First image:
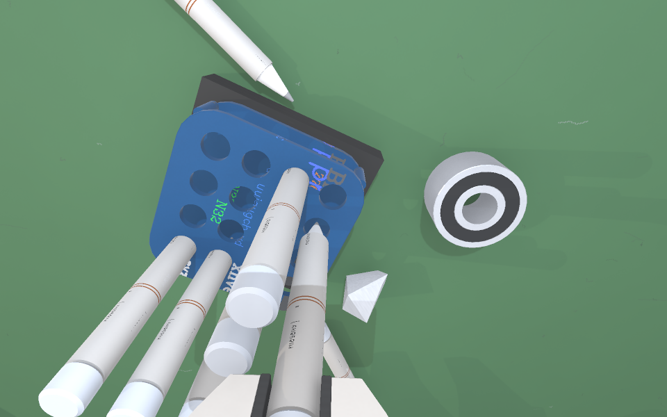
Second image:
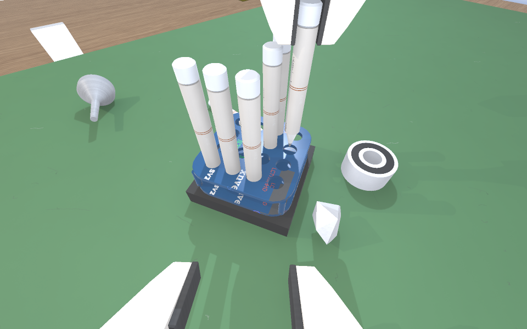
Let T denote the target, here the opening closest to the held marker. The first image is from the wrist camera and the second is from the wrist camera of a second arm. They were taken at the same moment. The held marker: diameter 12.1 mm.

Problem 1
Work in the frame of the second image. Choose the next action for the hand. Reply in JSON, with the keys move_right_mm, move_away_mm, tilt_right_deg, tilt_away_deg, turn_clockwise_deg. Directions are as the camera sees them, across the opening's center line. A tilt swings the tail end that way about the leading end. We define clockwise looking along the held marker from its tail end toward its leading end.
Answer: {"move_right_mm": 0.7, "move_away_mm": -3.7, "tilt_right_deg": -1, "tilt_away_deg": 0, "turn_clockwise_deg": 0}
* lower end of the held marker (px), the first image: (316, 223)
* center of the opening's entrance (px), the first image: (316, 229)
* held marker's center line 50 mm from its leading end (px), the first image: (308, 293)
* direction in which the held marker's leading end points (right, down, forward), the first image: [0.02, -0.44, 0.90]
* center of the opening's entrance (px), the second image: (289, 149)
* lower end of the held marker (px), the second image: (289, 145)
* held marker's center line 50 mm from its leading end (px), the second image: (296, 96)
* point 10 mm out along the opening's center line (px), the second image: (291, 141)
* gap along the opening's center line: 1 mm
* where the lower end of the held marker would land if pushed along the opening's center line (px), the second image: (289, 146)
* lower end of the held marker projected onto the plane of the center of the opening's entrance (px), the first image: (316, 222)
